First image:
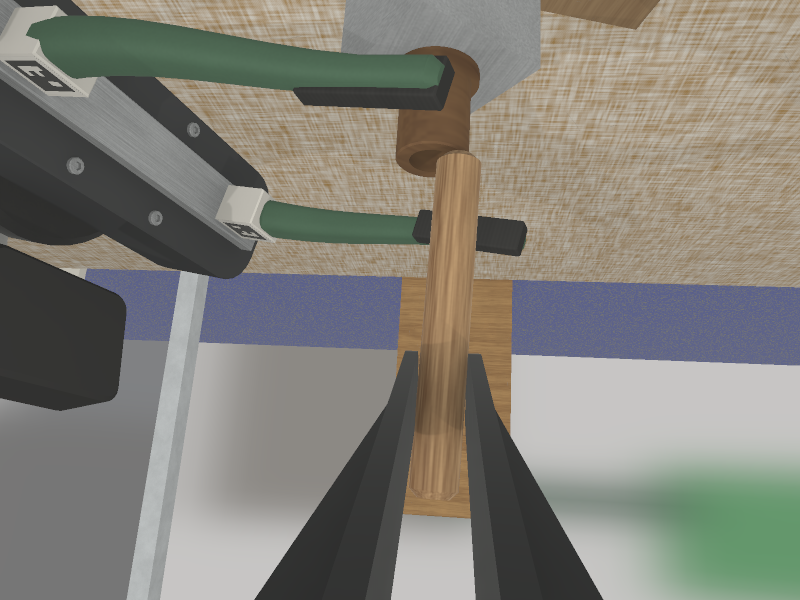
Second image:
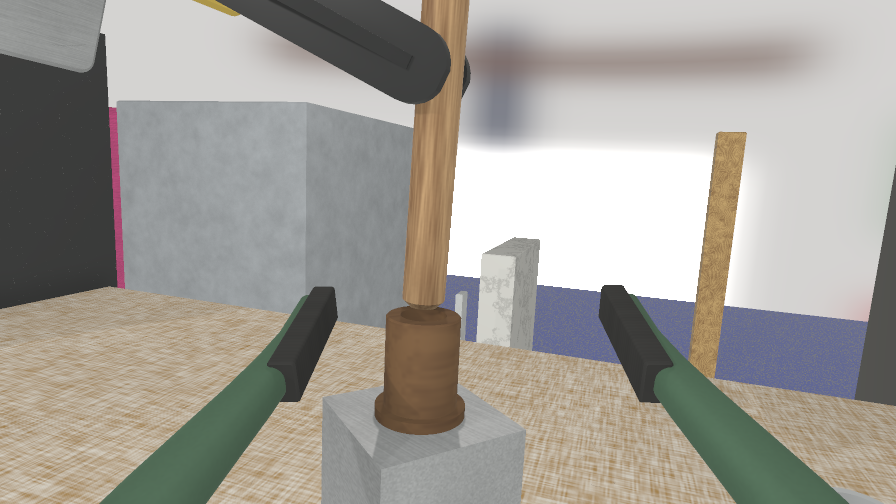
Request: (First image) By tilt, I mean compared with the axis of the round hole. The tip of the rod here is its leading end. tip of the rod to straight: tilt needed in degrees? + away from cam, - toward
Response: +2.8°
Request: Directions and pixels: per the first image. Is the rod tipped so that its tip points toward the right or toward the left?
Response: Its tip points toward the right.
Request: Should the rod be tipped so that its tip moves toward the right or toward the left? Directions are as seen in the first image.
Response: Its tip should move toward the left.
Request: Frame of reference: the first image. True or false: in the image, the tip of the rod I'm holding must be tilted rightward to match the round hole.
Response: False
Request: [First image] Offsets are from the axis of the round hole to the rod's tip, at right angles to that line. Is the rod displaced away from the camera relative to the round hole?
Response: No
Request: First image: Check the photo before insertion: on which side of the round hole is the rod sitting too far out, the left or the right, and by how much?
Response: The right, 6.4 mm
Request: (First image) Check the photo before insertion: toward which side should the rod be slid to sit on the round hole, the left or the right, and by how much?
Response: The left, 6.4 mm
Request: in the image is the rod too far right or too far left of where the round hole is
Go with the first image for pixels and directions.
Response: too far right
